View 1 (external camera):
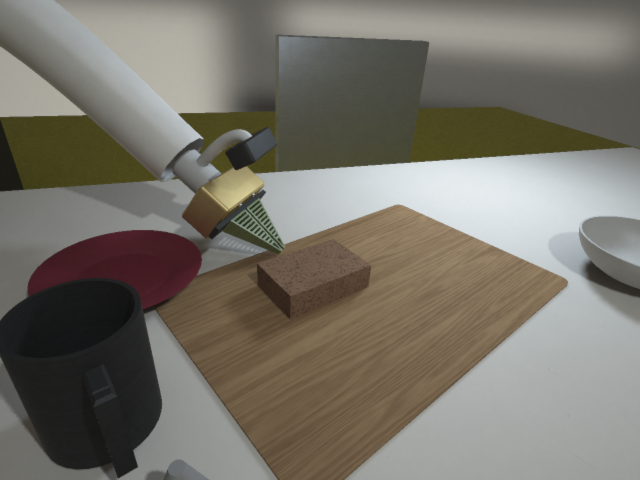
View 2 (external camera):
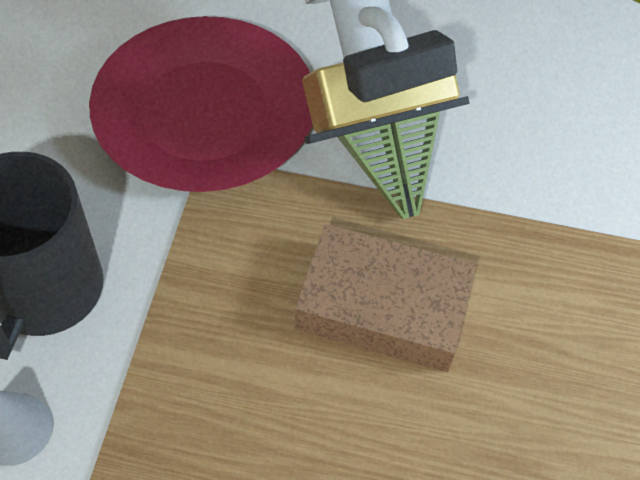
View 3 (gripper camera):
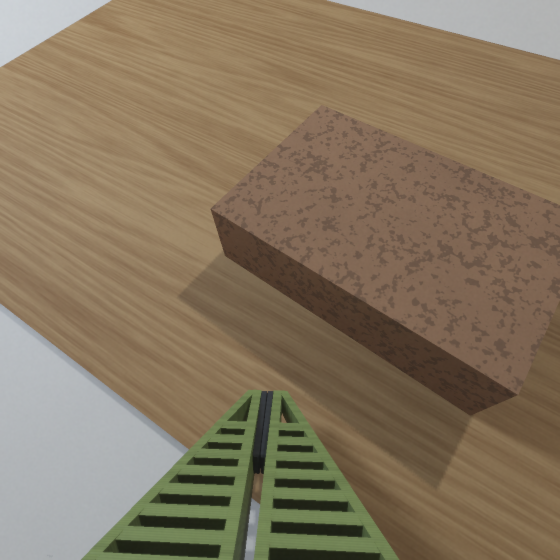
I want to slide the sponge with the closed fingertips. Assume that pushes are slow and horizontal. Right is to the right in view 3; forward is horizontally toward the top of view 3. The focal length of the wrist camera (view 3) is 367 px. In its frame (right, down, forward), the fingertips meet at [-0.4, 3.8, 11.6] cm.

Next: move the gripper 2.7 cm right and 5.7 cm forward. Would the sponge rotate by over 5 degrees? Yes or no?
Yes

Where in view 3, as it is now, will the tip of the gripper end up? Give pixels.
[340, 247]

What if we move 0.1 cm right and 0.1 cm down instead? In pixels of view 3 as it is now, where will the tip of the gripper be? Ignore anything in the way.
[272, 399]
